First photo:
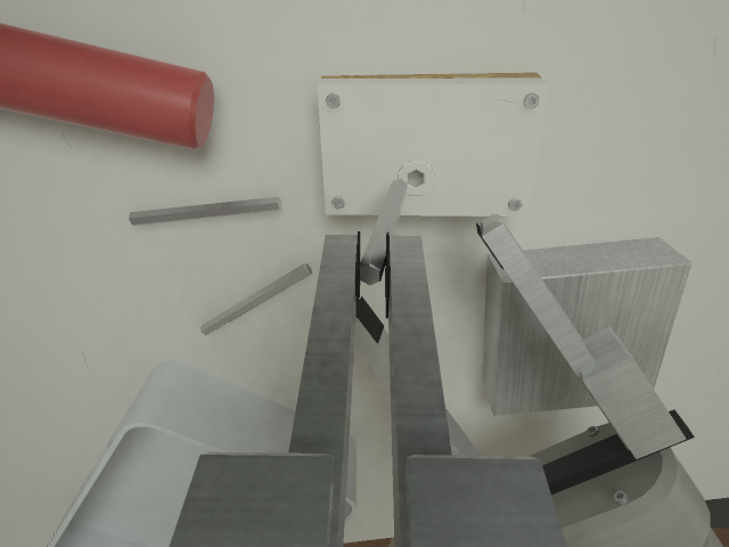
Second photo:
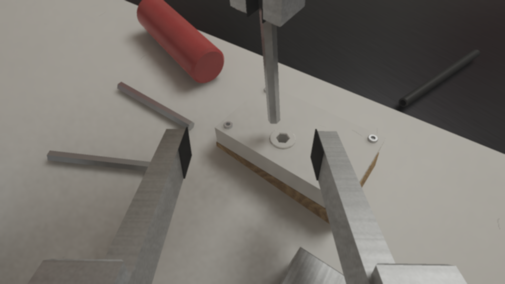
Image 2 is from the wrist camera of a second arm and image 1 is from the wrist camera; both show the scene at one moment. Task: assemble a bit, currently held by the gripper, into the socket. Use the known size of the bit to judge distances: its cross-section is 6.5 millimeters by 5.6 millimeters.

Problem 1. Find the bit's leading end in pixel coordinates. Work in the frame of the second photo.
(274, 120)
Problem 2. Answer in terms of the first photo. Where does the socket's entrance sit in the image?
(415, 179)
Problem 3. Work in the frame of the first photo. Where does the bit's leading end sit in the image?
(399, 186)
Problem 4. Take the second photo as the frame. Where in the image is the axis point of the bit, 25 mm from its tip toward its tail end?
(271, 79)
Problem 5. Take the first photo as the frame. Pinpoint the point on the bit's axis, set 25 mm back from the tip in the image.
(390, 212)
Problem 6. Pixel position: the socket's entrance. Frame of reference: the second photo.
(282, 137)
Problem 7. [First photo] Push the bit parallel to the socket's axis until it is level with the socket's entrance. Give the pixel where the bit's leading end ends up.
(399, 178)
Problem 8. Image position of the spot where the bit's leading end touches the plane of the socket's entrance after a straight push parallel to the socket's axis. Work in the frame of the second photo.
(273, 132)
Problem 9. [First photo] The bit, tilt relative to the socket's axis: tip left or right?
right
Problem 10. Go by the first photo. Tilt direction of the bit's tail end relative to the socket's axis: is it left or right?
left
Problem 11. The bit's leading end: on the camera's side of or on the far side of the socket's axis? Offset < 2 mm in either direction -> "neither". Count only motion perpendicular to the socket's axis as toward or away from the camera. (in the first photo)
neither
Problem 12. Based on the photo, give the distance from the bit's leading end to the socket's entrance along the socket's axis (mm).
8.8
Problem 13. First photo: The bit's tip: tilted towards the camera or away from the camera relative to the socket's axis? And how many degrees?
1 degree away
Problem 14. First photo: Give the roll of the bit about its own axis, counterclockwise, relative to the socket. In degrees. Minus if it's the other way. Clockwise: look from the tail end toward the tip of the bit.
-1
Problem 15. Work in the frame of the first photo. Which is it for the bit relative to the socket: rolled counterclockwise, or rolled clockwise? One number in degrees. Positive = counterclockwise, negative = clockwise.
-1
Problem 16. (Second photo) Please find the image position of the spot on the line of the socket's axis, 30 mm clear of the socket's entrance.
(287, 94)
